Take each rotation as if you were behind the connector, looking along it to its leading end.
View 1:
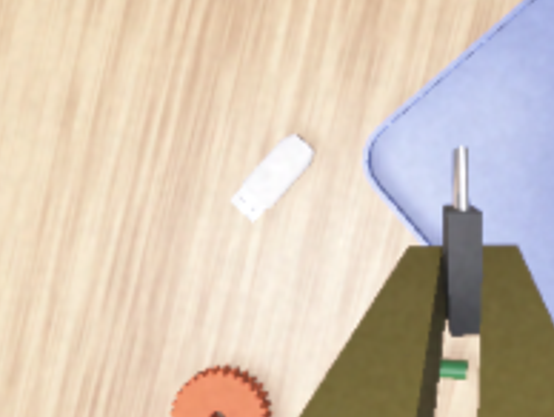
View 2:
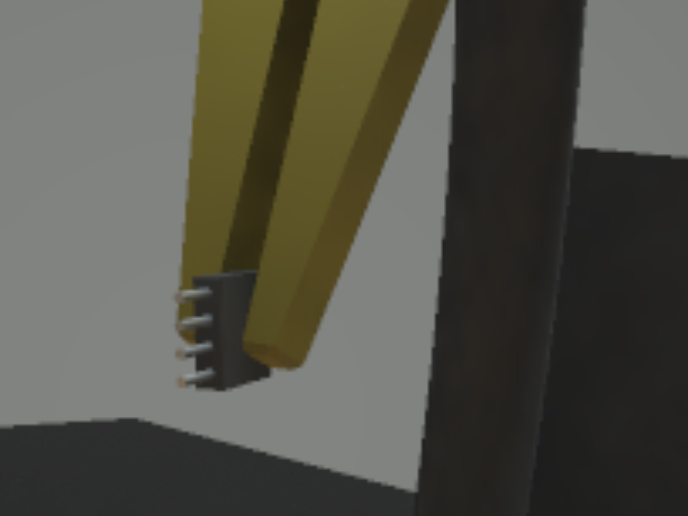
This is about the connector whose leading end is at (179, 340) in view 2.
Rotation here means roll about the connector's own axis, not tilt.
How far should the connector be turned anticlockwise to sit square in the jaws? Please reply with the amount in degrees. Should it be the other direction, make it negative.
7
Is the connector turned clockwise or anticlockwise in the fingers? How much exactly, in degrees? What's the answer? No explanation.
7° clockwise
